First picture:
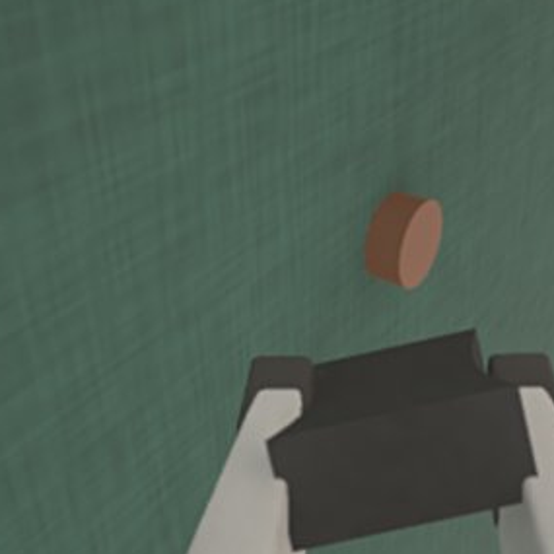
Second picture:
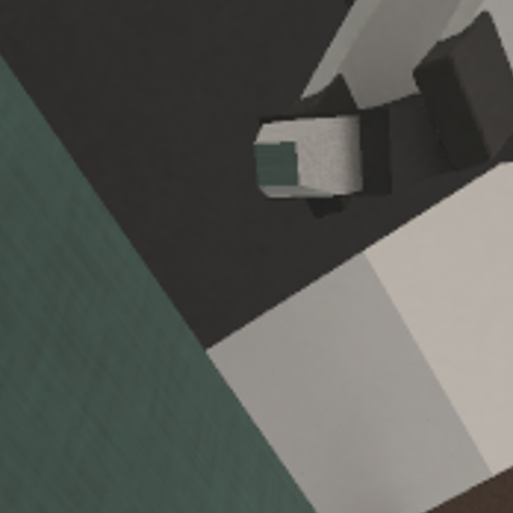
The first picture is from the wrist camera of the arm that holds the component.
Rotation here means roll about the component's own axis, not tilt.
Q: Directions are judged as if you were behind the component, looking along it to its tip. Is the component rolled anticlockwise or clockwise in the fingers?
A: Anticlockwise
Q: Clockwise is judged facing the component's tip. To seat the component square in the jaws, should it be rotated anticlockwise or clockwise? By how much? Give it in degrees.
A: Anticlockwise, 12 degrees
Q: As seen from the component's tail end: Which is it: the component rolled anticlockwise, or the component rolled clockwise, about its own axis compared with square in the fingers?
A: Anticlockwise
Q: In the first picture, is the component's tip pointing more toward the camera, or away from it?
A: Away
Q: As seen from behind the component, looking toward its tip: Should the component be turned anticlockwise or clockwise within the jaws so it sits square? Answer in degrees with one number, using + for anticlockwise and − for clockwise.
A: -12
